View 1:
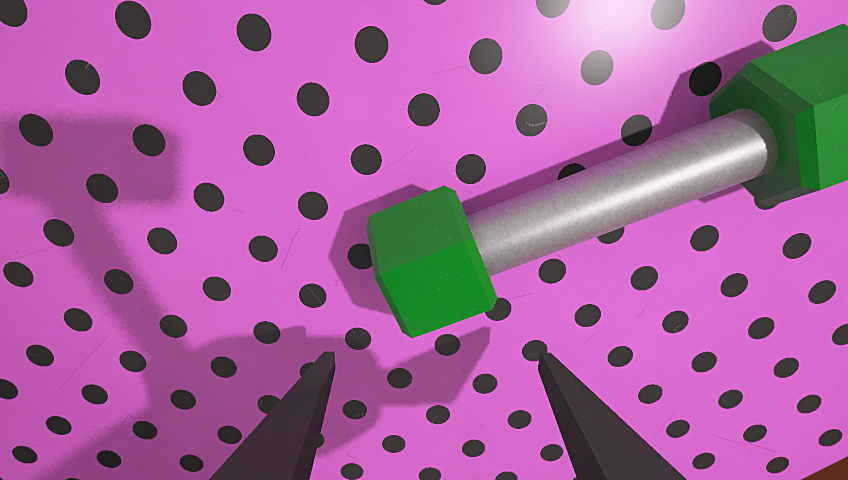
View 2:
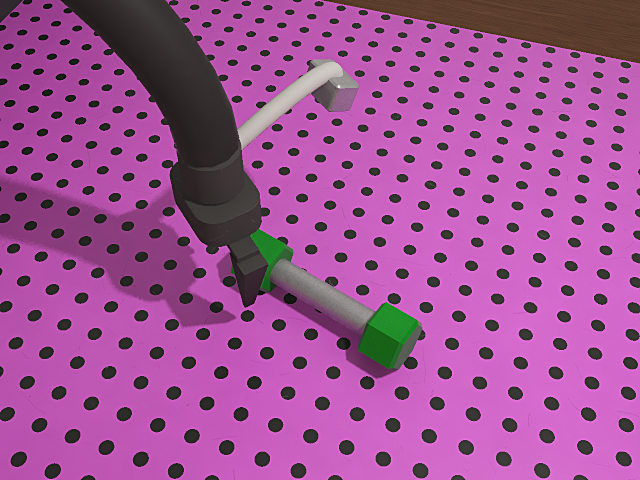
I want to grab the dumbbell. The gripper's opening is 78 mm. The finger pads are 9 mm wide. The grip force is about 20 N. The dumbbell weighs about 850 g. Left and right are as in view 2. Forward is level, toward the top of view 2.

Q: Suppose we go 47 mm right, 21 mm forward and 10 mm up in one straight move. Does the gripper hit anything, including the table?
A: No
